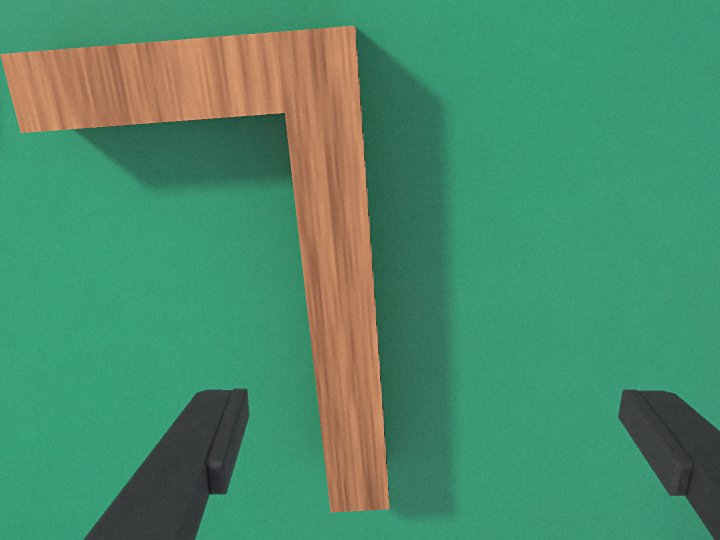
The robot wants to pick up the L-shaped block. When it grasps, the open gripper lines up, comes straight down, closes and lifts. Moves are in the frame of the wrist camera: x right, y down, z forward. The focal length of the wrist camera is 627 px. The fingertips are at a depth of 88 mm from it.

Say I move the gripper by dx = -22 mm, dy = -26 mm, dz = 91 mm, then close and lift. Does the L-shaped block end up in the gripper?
Yes

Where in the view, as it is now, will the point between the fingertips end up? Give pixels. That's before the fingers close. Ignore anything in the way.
(318, 243)
